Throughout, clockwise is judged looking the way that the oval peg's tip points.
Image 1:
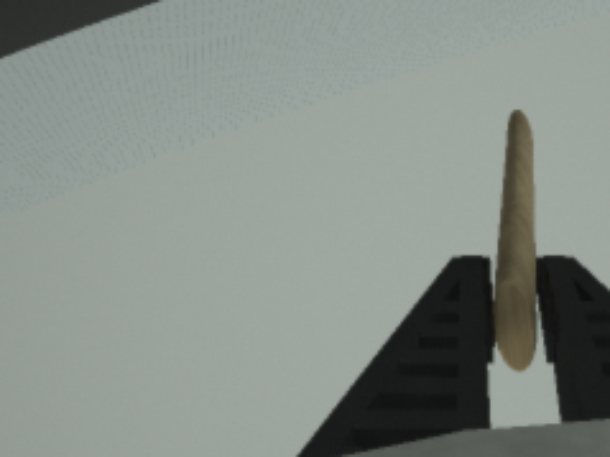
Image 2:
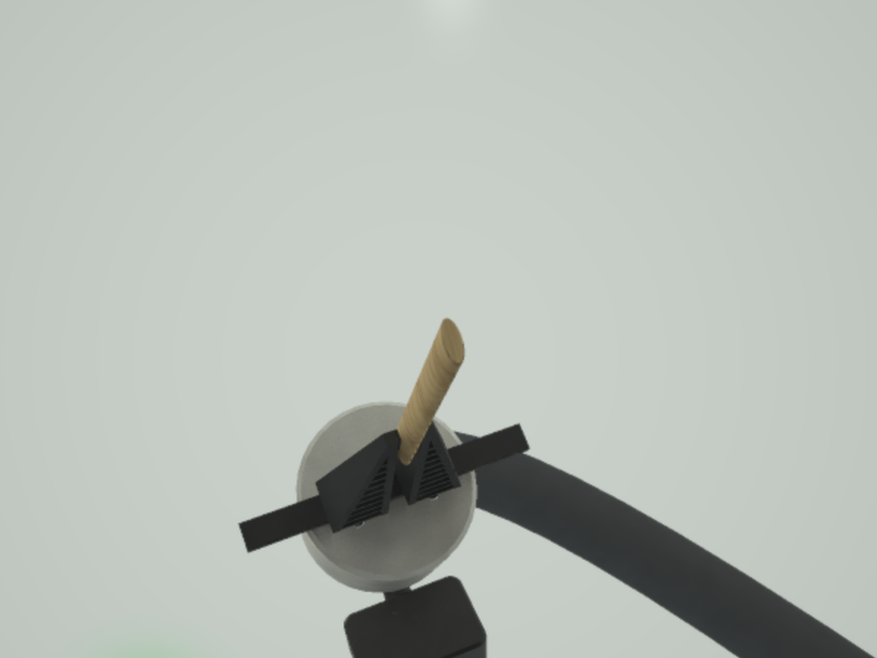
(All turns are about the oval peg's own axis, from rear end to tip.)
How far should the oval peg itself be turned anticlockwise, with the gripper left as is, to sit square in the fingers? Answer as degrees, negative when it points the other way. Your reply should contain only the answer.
-7.5
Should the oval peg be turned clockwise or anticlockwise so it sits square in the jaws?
clockwise
